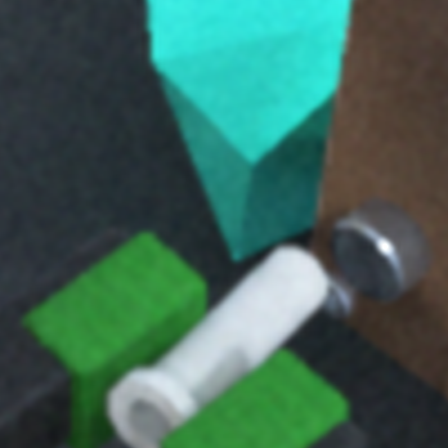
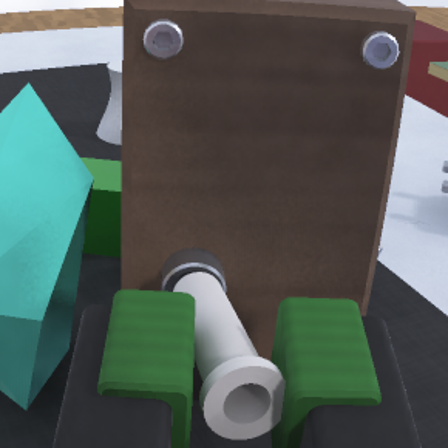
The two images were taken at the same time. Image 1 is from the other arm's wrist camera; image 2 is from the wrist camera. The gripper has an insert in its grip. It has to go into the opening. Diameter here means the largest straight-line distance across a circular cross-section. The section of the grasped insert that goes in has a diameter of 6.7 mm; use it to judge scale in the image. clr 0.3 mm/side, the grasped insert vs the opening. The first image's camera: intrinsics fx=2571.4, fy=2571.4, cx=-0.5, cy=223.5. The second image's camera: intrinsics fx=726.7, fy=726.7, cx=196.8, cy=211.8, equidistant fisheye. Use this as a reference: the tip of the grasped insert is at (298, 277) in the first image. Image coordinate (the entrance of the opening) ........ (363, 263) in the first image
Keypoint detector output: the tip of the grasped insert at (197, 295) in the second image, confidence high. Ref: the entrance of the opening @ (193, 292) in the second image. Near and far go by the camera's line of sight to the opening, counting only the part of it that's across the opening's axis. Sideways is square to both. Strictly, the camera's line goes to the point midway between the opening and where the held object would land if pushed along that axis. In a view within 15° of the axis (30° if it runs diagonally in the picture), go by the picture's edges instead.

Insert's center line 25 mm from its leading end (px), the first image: (154, 416)
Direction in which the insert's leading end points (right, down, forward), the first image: [0.60, -0.50, 0.62]
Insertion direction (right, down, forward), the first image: [0.71, -0.52, 0.47]
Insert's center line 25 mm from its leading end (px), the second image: (244, 399)
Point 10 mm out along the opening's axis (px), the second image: (197, 331)
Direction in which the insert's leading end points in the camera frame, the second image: [-0.19, -0.32, 0.93]
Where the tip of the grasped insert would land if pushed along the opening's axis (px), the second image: (193, 254)
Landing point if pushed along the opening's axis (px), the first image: (368, 220)

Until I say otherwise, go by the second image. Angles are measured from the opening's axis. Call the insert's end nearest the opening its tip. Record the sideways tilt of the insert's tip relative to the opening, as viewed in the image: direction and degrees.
Left, 9°

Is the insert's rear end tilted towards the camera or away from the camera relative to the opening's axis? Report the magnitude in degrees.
Towards, 7 deg

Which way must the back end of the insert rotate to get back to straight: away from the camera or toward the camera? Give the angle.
Away from the camera, 7°

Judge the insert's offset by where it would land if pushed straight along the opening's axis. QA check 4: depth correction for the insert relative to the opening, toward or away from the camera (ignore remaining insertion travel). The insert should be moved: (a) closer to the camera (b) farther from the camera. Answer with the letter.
b

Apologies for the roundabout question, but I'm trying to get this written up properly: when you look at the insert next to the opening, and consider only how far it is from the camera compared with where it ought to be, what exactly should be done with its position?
Move it farther from the camera
